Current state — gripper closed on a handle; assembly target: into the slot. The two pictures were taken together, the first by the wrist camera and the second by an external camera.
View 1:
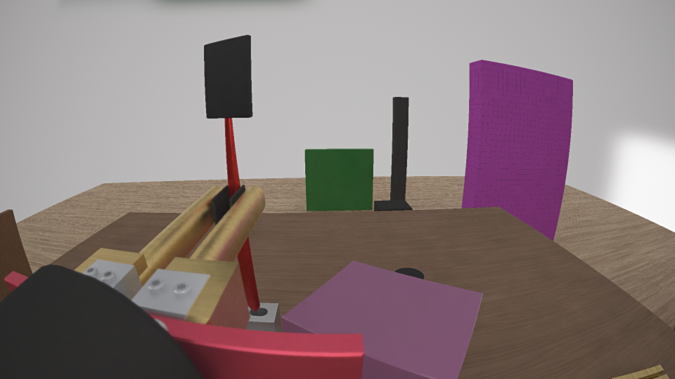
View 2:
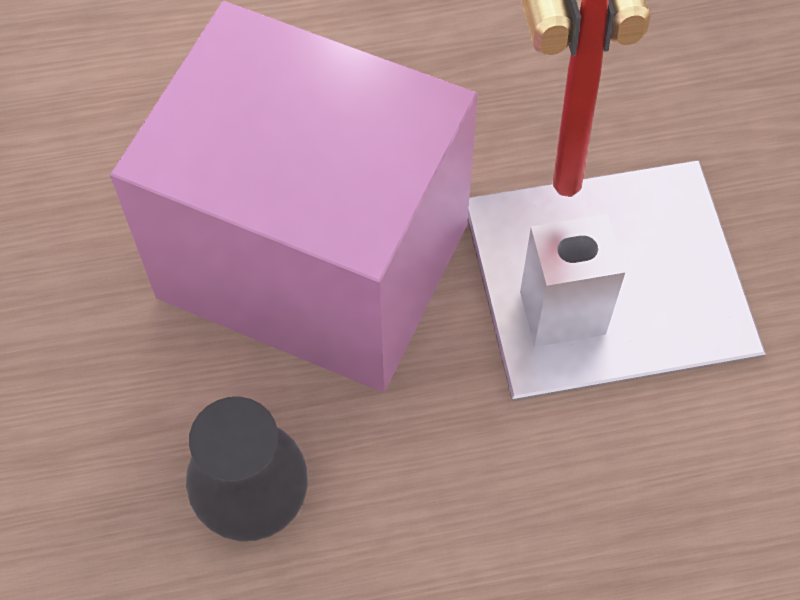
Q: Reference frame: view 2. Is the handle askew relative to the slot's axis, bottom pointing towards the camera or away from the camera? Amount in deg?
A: 3.6° towards
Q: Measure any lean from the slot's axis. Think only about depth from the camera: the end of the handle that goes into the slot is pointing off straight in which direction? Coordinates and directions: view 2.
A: Toward the camera
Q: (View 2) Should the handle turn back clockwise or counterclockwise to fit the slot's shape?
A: counterclockwise
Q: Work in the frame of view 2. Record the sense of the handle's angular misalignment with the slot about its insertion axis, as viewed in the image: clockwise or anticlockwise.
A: clockwise
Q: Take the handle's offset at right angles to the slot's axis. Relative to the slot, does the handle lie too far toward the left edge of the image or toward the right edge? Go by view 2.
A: It lies too far toward the left edge.
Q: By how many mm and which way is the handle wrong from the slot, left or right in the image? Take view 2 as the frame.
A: 7.7 mm left
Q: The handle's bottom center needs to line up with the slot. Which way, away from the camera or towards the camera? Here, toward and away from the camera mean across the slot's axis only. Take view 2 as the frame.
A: Towards
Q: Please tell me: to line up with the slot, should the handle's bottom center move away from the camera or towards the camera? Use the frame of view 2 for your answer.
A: Towards
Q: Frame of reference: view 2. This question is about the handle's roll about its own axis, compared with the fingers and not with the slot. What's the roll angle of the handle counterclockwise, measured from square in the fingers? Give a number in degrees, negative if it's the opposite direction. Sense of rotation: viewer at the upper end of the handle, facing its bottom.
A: -21.7
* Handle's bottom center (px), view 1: [254, 309]
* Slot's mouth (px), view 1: [258, 311]
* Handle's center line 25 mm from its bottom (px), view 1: [248, 279]
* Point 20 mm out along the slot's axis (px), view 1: [254, 289]
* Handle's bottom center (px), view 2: [566, 192]
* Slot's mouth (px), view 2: [577, 249]
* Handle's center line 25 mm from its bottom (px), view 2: [573, 145]
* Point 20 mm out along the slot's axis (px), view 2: [585, 218]
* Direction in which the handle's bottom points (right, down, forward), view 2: [0.02, 0.51, 0.86]
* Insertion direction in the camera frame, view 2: [0.00, 0.45, 0.89]
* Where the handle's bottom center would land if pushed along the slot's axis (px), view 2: [561, 213]
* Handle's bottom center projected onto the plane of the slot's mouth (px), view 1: [257, 324]
